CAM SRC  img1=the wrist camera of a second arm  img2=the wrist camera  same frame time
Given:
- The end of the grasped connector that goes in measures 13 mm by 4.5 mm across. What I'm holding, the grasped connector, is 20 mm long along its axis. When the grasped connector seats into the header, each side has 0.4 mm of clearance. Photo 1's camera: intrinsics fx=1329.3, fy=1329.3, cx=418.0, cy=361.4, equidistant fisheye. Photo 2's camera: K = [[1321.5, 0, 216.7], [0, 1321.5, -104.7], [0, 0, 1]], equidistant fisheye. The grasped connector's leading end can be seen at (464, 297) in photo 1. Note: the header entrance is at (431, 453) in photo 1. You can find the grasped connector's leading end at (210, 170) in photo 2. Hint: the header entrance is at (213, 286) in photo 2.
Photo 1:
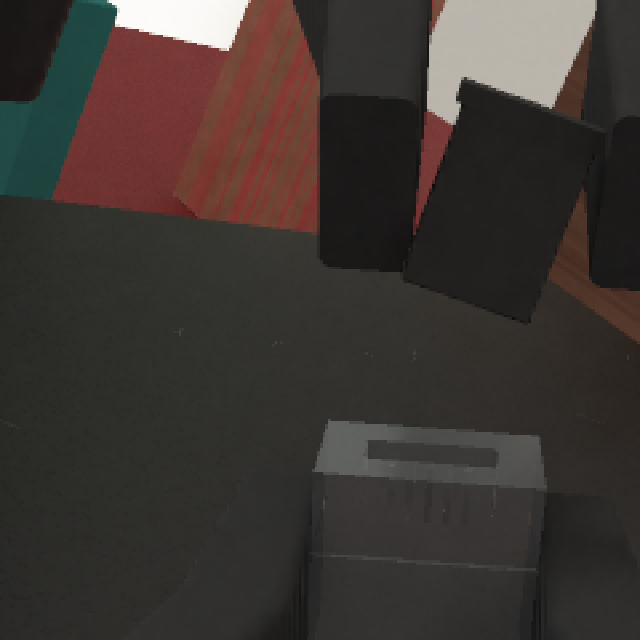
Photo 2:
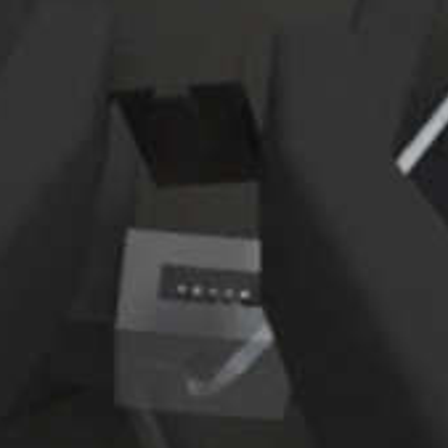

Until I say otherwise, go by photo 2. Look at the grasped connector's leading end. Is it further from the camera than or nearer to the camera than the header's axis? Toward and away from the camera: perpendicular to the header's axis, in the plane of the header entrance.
Further

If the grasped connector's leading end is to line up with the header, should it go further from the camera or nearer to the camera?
Nearer

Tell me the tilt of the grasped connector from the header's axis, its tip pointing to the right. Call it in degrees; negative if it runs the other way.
16

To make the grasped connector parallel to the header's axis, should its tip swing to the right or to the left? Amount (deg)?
Left, 16°

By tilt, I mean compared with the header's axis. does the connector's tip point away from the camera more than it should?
yes

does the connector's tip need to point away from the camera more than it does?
no

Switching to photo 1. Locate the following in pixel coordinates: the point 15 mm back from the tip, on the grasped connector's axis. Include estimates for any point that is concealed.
(519, 151)

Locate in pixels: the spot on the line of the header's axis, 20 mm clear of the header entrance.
(445, 266)

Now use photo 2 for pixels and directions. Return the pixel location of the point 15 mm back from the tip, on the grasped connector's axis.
(181, 93)

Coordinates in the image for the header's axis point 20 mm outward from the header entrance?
(225, 200)

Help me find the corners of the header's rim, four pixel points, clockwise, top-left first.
(160, 263), (269, 272), (267, 308), (157, 299)

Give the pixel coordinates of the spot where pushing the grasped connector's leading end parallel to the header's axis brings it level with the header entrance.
(200, 250)

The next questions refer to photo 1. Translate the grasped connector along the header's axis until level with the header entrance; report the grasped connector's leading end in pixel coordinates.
(450, 474)

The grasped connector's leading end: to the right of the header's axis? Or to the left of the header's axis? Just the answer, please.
Right

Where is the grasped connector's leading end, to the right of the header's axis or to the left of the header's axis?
Right
